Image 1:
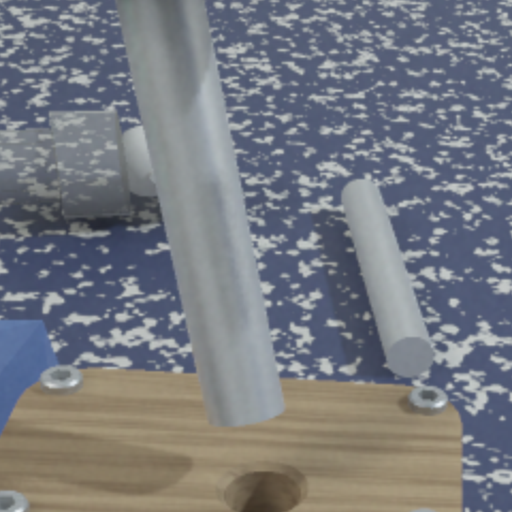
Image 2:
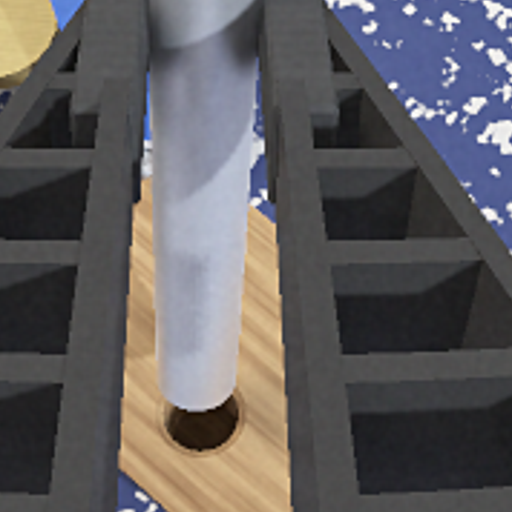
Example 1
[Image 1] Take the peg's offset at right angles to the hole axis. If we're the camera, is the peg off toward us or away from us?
away from us
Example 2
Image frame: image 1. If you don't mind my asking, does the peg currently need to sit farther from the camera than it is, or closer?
closer
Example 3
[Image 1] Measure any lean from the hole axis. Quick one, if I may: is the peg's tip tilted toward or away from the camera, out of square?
Toward
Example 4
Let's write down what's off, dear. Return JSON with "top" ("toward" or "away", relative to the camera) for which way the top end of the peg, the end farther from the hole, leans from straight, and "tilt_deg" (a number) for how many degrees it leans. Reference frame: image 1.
{"top": "away", "tilt_deg": 20}
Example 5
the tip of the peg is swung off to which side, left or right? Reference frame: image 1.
right
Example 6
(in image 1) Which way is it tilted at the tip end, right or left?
right
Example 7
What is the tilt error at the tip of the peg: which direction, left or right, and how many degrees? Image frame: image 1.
Right, 9°
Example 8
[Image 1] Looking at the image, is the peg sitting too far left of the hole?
Yes
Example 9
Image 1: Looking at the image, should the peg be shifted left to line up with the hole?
No
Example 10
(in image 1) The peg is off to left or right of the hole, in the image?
Left
